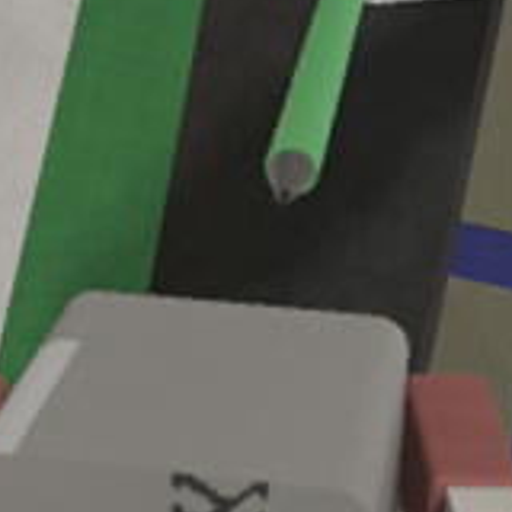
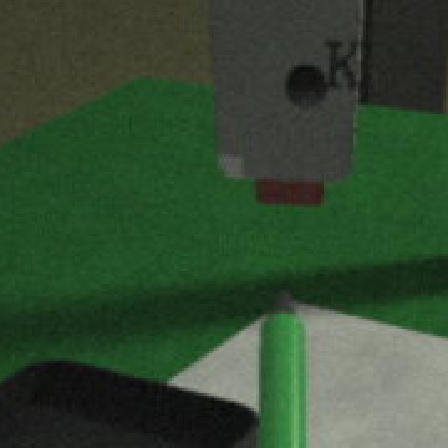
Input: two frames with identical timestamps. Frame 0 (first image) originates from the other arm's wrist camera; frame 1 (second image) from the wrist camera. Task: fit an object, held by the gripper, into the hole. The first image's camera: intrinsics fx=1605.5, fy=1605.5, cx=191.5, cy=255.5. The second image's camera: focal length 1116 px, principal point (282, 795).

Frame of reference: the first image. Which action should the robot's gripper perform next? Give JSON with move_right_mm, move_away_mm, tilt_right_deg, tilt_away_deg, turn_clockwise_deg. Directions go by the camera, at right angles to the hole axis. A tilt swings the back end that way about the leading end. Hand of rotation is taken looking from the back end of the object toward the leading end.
{"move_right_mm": 4.1, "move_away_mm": -1.9, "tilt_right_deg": 3, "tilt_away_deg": 4, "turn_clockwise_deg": 0}
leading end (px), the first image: (281, 204)
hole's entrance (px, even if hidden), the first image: (243, 383)
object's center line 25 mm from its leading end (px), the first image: (301, 137)
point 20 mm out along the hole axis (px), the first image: (271, 310)
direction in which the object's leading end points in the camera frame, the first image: [-0.18, 0.46, -0.87]
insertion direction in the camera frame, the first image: [-0.21, 0.39, -0.90]
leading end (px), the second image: (282, 285)
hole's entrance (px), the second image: (306, 86)
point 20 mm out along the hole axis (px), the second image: (299, 143)
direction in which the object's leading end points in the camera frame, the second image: [0.00, -0.89, 0.46]
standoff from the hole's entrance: 57.0 mm
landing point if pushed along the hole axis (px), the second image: (303, 108)
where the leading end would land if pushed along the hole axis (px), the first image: (205, 383)
